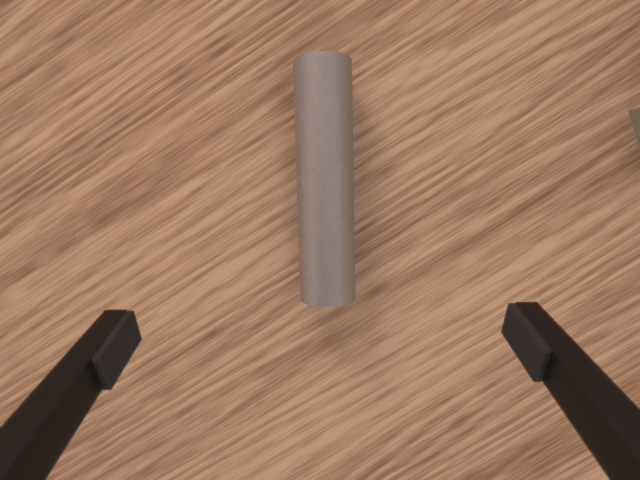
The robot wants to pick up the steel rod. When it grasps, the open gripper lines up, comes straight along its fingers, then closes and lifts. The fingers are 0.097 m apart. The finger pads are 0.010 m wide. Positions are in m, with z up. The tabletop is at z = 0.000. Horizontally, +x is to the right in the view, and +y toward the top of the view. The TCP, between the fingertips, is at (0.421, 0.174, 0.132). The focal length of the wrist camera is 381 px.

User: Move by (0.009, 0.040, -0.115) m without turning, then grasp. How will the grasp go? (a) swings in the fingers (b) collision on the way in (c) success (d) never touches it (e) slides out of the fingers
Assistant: c

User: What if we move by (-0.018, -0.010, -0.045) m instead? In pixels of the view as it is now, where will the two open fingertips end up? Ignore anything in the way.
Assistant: (148, 310) and (400, 306)

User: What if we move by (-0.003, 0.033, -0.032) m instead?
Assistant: (169, 198) and (456, 193)

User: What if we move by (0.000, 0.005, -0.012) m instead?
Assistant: (156, 294) and (485, 288)

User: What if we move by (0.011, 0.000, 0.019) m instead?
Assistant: (149, 354) and (600, 345)
